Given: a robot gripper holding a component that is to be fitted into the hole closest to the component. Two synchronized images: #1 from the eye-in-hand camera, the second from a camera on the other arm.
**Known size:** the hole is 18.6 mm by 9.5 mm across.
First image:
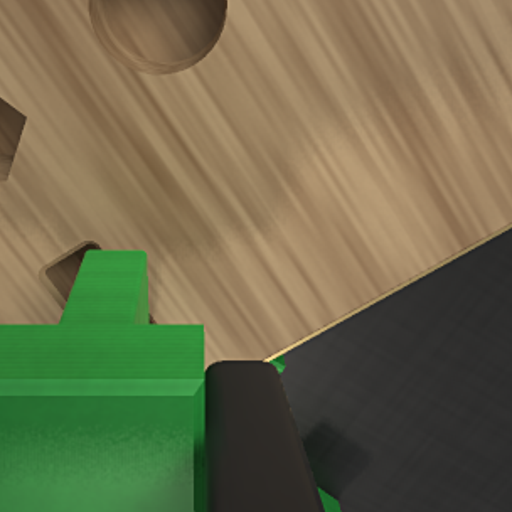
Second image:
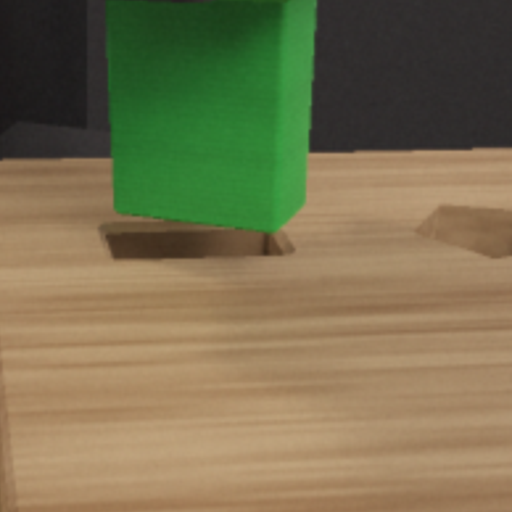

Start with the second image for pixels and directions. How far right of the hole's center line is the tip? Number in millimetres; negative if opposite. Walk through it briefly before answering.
Tip at (209, 210), hole at (194, 238)
Gap along the axis ≈ 4.6 mm
Pushed straight in, it lands at (206, 254)
Its miss has a component of 12.5 px right
Scale that way ≈ 9.39 px/mm
Offset = 12.5 / 9.39 = 1.3 mm
So: 1.3
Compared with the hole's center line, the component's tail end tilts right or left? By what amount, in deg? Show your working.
Tip at (209, 210)
10 mm back along its center line: (209, 108)
If it were straight, that would be at (215, 108)
The difference has a component of 5.5 px left
At about 10.23 px/mm, that's 5.5 / 10.23 = 0.5 mm
Its tail end leans asin(0.5 / 10) = 3° that way, so its tip points right
So: left, 3 degrees
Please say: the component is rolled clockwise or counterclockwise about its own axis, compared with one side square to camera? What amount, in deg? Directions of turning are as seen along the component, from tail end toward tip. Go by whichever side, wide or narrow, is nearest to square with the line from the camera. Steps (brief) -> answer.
Across its tip, its midline runs from (130, 200) to (292, 220)
Square to the camera, that would run from (121, 212) to (297, 209)
So it's rolled about 23° clockwise
So: clockwise, 23 degrees
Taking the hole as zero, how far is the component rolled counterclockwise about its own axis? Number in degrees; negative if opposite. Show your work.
Across its tip, its midline runs from (130, 200) to (292, 220)
Matched to the hole, that would run from (122, 217) to (295, 203)
So it's rolled about 33° clockwise
So: -33
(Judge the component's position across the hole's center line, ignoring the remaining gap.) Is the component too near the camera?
Yes
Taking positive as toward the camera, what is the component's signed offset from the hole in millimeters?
+4.5 mm
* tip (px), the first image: (118, 303)
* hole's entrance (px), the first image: (100, 304)
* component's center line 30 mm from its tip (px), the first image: (79, 472)
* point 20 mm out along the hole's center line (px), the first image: (71, 388)
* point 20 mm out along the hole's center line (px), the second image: (205, 38)
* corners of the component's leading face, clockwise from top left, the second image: (111, 214), (148, 187), (307, 206), (276, 235)
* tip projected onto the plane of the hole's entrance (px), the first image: (123, 287)
